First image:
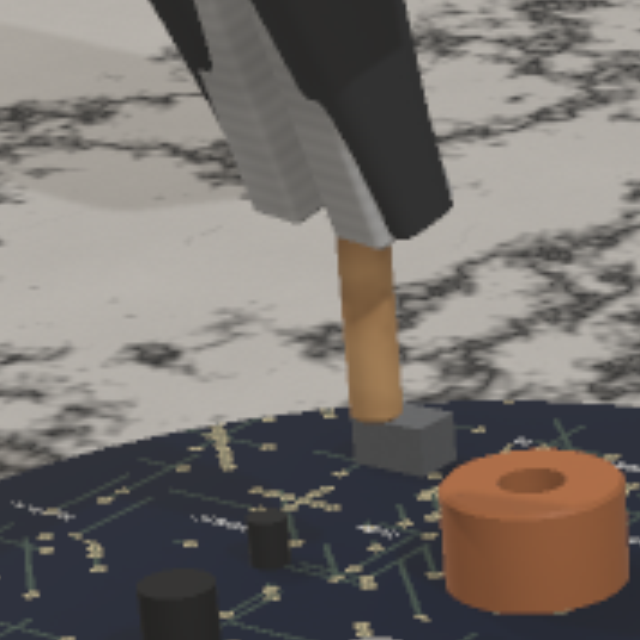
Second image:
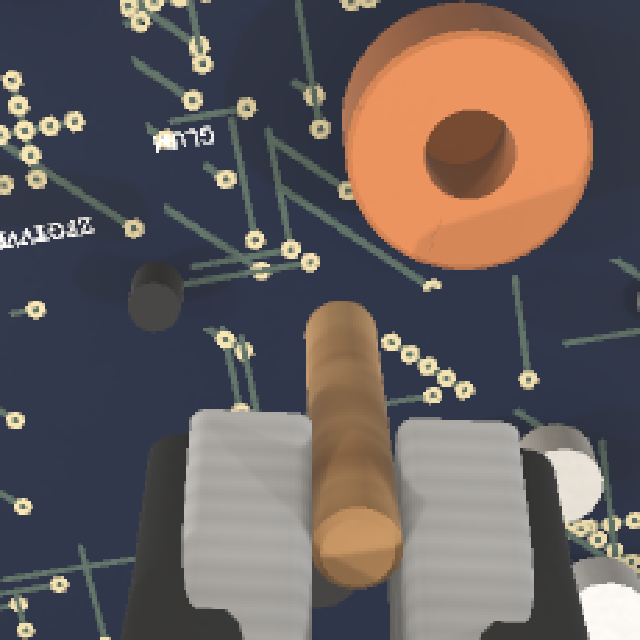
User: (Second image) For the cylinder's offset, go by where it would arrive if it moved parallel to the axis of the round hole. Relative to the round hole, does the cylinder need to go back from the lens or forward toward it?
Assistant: Forward toward the lens, 8 mm.
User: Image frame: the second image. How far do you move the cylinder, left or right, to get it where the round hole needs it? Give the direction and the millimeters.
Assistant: 10 mm right
